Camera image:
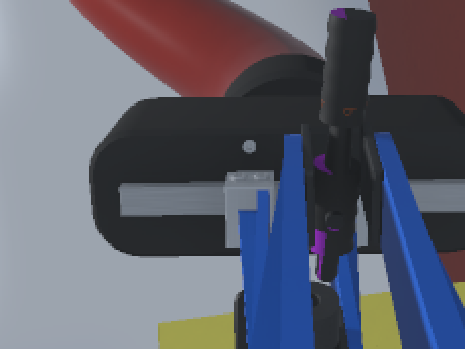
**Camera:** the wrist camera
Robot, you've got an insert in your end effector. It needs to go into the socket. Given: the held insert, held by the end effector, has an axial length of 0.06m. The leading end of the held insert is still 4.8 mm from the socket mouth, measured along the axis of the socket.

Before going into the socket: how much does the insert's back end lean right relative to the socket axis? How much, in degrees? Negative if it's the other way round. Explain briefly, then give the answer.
Tip at [325, 277]
50 mm back along its center line: [347, 64]
If it were straight, that would be at [329, 63]
The difference has a component of 18.4 px right
At about 5.12 px/mm, that's 18.4 / 5.12 = 3.6 mm
Its back end leans asin(3.6 / 50) = 4° that way, so its tip points left
Final answer: 4
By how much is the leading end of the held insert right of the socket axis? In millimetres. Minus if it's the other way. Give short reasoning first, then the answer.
Tip at [325, 277], socket at [306, 300]
Gap along the axis ≈ 4.8 mm
Pushed straight in, it lands at [325, 295]
Its miss has a component of 18.7 px right
Scale that way ≈ 4.43 px/mm
Offset = 18.7 / 4.43 = 4.2 mm
Final answer: 4.2
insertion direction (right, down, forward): [0.01, 0.90, 0.43]
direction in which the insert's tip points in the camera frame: [-0.07, 0.90, 0.43]
